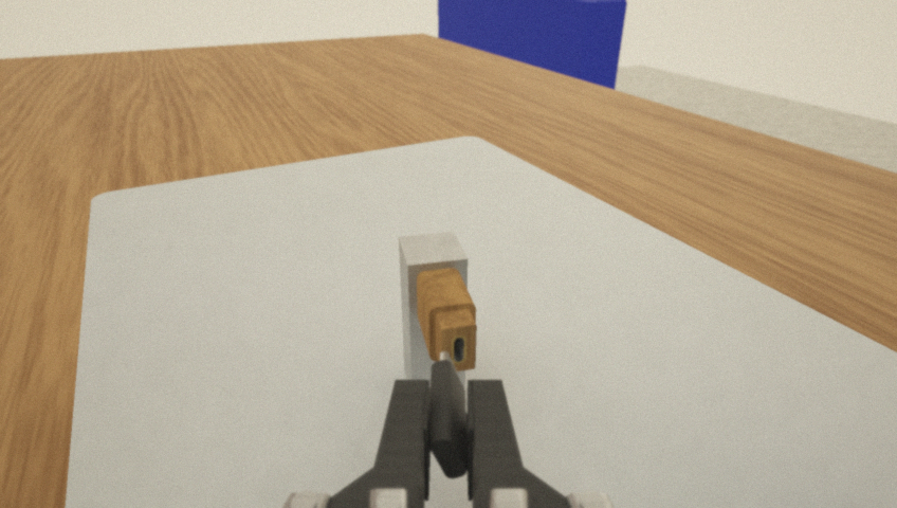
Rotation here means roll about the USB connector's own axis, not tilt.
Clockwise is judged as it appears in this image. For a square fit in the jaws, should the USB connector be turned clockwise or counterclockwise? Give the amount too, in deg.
Clockwise, 21.8°
